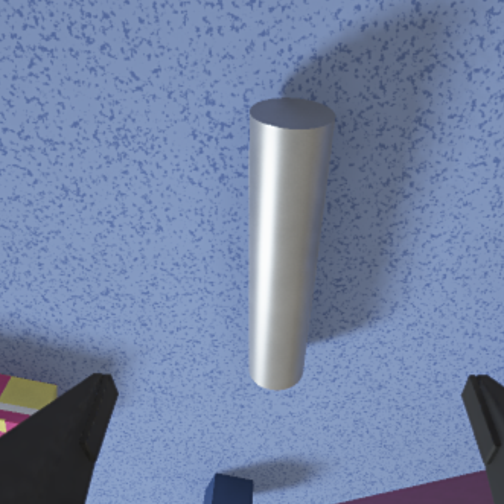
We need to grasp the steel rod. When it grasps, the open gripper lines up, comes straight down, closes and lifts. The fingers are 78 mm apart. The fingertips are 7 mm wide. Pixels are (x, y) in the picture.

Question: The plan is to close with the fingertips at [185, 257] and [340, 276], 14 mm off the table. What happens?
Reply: It's held firmly, and lifts cleanly.
